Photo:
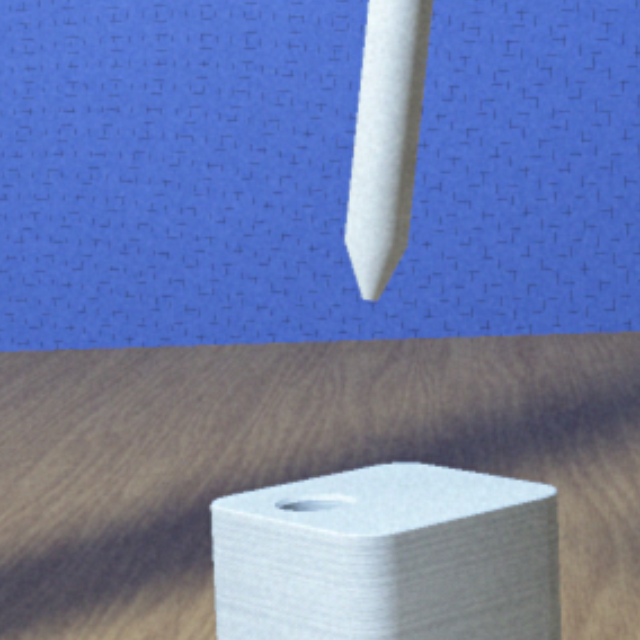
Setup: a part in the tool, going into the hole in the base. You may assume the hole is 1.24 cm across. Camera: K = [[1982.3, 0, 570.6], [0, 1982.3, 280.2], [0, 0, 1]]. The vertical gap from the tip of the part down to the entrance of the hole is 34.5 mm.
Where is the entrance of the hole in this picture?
(315, 502)

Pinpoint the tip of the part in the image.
(370, 299)

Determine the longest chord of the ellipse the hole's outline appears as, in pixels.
73

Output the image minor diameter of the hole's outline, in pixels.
15

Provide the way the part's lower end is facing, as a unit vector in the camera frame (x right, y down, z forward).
[-0.11, 0.99, 0.09]

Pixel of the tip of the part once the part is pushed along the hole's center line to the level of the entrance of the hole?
(377, 497)

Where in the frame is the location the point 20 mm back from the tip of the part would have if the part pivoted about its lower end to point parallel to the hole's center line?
(366, 182)

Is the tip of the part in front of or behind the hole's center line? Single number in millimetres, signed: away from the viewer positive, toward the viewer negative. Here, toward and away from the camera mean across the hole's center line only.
1.6

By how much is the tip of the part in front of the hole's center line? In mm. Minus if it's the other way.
-1.6

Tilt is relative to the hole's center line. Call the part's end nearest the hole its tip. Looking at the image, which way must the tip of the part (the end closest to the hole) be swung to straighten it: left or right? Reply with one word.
right

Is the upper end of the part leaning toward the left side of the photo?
No
